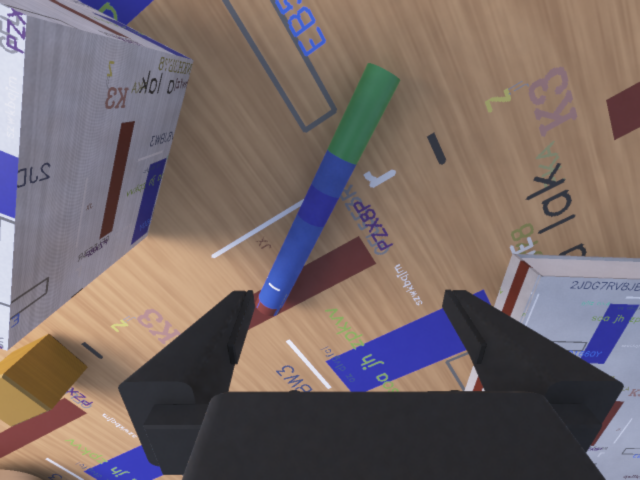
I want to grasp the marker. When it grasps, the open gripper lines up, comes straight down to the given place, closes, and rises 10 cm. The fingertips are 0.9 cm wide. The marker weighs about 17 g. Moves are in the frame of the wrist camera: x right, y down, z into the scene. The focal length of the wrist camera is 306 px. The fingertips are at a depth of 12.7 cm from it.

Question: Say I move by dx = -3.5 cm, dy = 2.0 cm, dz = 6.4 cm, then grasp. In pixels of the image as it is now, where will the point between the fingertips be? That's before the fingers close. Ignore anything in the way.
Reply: [282, 310]

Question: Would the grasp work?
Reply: No.

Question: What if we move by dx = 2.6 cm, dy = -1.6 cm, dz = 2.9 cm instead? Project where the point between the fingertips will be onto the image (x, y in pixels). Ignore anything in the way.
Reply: [393, 256]

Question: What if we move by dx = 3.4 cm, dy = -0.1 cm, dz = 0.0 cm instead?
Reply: [431, 294]

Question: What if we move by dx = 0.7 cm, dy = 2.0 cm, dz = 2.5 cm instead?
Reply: [357, 328]

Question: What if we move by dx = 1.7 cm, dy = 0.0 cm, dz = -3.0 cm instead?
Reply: [412, 316]

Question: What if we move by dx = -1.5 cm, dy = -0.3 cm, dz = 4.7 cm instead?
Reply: [314, 276]

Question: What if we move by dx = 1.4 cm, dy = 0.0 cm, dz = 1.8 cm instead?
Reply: [374, 291]
